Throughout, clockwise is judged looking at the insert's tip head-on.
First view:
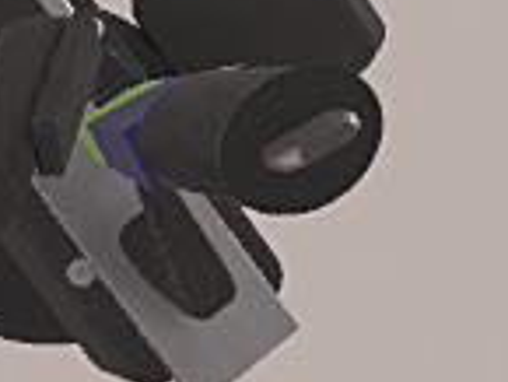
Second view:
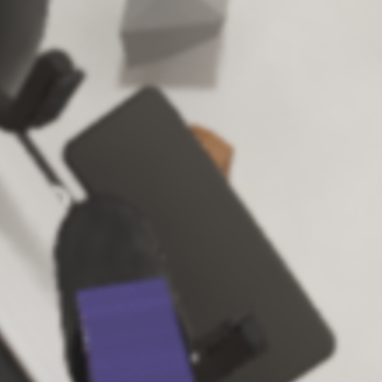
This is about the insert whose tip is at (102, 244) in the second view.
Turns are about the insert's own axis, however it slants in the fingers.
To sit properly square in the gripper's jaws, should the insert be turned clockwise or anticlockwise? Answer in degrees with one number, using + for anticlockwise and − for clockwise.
6.6
